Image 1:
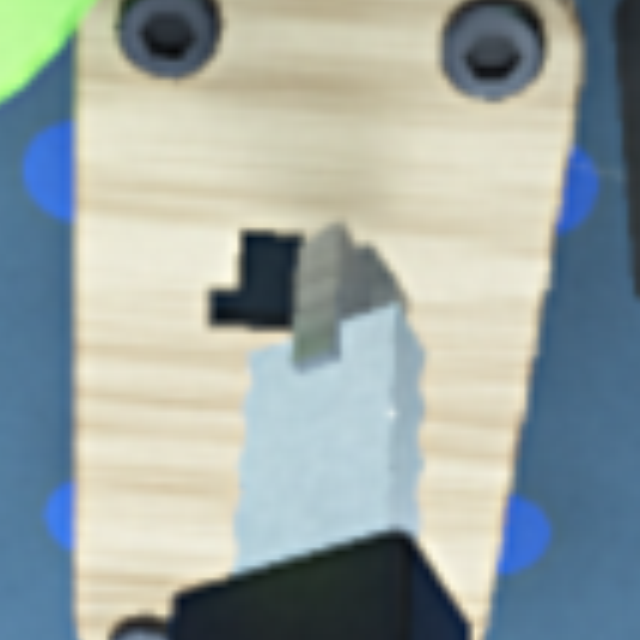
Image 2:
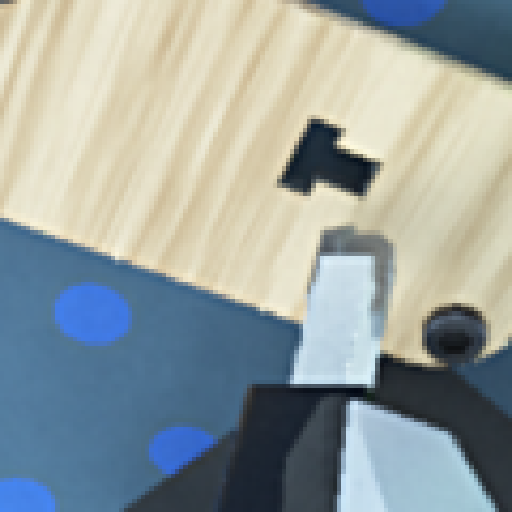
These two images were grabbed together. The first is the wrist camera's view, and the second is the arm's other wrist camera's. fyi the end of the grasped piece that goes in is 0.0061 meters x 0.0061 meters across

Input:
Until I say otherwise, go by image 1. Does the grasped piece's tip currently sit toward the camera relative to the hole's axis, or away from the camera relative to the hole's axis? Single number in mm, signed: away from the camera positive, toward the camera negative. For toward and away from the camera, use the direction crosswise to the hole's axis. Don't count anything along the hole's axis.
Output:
-4.9
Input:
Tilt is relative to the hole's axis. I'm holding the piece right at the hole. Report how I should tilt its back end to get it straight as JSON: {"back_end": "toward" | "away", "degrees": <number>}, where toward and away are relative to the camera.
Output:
{"back_end": "toward", "degrees": 7}
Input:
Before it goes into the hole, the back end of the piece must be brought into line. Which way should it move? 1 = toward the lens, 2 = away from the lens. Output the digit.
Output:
1
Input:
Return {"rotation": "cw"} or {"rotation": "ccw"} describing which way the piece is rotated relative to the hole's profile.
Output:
{"rotation": "ccw"}
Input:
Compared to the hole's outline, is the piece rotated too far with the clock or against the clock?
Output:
against
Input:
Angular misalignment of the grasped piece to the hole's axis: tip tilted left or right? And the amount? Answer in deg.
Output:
0°
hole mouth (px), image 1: (268, 282)
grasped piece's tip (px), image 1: (343, 241)
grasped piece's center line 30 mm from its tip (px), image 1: (320, 631)
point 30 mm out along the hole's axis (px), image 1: (241, 617)
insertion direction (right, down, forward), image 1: [0.08, -0.75, 0.65]
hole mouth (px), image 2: (333, 166)
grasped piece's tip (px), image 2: (364, 239)
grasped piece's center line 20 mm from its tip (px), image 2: (333, 383)
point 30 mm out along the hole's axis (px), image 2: (323, 404)
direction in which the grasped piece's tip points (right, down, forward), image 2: [0.19, -0.71, 0.67]
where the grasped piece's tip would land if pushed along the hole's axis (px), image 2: (364, 223)
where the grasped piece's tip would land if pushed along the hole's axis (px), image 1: (344, 219)
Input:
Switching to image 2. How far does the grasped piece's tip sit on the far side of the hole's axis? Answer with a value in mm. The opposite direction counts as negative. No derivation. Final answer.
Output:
5.9
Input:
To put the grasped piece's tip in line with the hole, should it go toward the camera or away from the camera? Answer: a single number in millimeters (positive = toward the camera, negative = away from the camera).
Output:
5.9
